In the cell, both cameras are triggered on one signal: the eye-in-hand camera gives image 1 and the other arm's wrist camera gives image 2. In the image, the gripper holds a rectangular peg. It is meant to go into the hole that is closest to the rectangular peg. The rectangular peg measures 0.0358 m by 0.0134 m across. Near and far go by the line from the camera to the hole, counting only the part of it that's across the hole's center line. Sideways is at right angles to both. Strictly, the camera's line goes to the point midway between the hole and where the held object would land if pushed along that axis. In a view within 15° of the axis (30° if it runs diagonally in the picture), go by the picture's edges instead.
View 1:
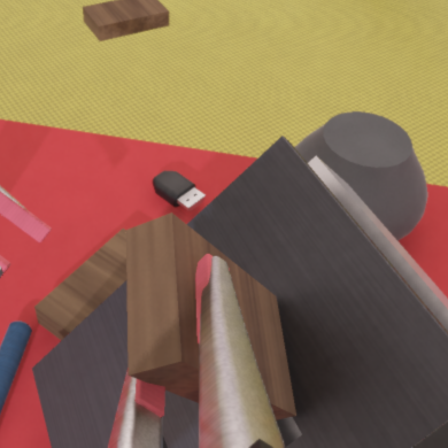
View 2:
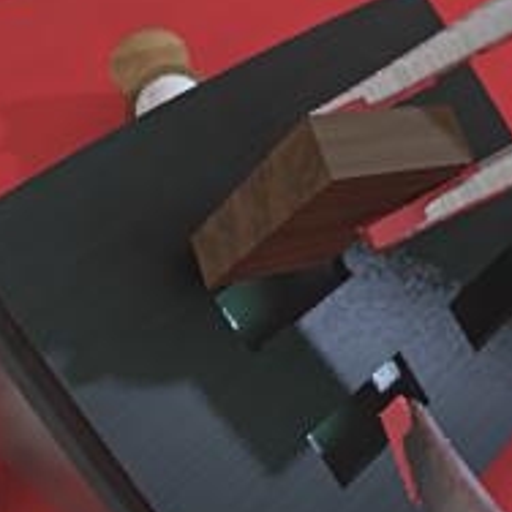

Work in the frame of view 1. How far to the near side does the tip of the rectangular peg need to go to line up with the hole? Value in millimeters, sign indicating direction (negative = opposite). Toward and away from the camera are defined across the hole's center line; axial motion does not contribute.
-6.0
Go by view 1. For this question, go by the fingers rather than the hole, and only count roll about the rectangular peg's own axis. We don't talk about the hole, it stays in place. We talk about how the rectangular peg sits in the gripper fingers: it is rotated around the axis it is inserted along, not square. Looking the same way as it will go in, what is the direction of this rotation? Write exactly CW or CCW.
CW
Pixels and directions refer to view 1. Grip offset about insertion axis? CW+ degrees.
+21°
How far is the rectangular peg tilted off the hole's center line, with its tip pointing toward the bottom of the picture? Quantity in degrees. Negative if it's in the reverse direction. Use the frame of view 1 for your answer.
6
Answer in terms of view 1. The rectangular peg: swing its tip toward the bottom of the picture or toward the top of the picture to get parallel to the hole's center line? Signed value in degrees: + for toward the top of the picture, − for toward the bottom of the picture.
6
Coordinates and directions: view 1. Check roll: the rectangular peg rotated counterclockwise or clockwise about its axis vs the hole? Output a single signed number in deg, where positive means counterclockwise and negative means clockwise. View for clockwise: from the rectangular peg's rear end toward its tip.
-21
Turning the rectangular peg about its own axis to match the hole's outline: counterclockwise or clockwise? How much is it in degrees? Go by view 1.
Counterclockwise, 21 deg
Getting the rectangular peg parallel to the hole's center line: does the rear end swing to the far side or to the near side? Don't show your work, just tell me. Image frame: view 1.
Far side
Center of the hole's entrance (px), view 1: (246, 390)
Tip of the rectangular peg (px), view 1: (265, 357)
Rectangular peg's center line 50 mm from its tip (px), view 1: (178, 305)
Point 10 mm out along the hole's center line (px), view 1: (228, 385)
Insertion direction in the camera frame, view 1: [0.60, 0.38, 0.70]
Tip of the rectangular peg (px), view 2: (261, 250)
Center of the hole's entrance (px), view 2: (287, 286)
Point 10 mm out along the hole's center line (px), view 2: (308, 277)
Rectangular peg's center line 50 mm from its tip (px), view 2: (364, 165)
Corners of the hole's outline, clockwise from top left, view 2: (214, 298), (318, 221), (353, 276), (254, 357)
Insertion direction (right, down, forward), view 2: [-0.48, 0.08, 0.87]
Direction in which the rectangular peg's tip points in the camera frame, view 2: [-0.40, 0.18, 0.90]
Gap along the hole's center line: 3.0 mm
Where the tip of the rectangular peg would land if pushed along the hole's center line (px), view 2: (255, 253)
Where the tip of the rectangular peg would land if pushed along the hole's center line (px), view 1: (270, 359)
